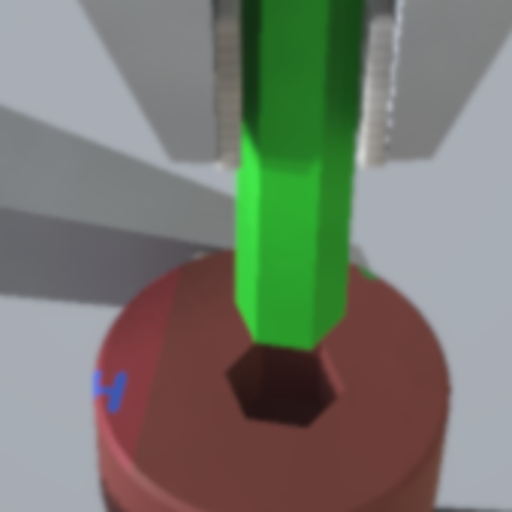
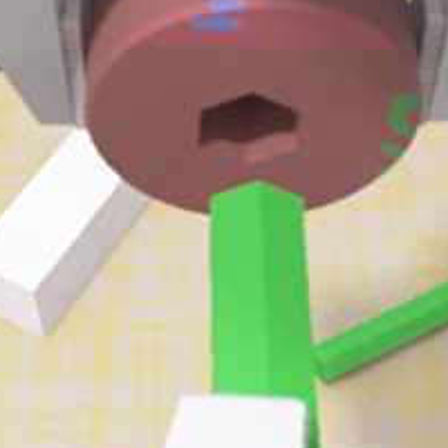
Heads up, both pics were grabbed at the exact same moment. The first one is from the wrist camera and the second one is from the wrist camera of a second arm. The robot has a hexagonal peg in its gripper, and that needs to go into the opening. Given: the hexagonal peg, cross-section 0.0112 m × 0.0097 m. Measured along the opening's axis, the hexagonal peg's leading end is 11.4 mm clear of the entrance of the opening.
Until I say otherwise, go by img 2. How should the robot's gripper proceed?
It's lined up and straight, so push it straight in.
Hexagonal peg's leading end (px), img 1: x=290, y=308
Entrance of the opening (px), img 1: x=284, y=380
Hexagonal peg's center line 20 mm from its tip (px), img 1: x=295, y=171
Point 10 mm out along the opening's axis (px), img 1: x=287, y=320
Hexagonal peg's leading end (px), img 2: x=255, y=213
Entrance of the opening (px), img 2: x=249, y=130
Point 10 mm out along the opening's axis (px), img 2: x=251, y=201
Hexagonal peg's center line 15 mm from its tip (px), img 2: x=260, y=335
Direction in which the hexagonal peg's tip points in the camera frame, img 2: [-0.02, -0.73, 0.68]
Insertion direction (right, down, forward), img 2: [-0.02, -0.73, 0.68]
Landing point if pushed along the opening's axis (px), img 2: x=252, y=131
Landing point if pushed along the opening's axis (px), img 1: x=286, y=378

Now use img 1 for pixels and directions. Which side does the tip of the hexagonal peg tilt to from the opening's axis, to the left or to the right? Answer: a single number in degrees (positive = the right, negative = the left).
0
